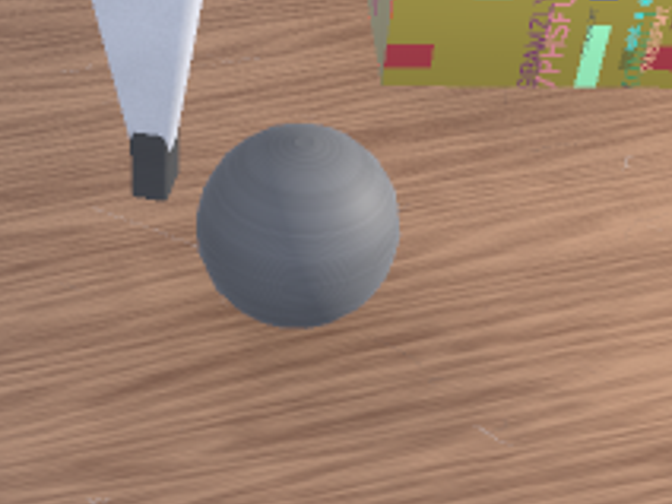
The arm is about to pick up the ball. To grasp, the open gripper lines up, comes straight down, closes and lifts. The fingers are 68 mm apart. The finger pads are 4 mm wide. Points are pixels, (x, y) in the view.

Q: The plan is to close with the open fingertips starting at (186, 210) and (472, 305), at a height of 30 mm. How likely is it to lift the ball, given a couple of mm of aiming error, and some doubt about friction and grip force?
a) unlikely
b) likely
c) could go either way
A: a
